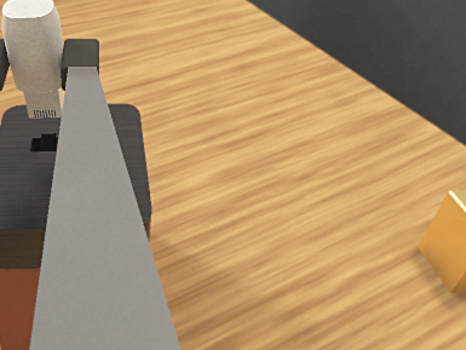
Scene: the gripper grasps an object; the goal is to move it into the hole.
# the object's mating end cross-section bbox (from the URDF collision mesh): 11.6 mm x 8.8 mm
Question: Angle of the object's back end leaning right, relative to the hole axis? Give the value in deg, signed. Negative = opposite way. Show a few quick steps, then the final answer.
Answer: Bottom at [46, 111]
30 mm back along its center line: [34, 44]
If it were straight, that would be at [40, 38]
The difference has a component of 5.9 px left
At about 3.19 px/mm, that's 5.9 / 3.19 = 1.8 mm
Its back end leans asin(1.8 / 30) = 3° that way, so its bottom points right
Answer: -3
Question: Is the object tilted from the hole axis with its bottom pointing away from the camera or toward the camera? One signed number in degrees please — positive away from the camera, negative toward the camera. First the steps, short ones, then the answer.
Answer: If it were straight, the object would be seen about 50° from end-on
It's seen about 45° from end-on
Its back end leans 50 - 45 = 5° toward the camera, so its bottom points away from the camera
Answer: +5
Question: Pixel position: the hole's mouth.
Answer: [47, 144]
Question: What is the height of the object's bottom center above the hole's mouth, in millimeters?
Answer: 16.2
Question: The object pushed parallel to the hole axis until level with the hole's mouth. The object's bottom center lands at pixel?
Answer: [49, 144]
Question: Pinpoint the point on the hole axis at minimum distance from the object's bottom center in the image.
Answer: [44, 110]
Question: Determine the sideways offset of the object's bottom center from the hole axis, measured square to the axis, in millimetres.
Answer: 0.8
